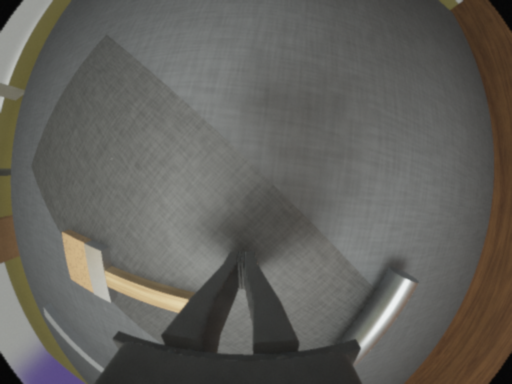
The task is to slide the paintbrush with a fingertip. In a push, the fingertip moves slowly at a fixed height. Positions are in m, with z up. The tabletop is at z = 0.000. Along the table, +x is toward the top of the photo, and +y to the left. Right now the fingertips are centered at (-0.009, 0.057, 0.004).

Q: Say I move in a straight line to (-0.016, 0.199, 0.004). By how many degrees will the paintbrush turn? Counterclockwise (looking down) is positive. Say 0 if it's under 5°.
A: 11
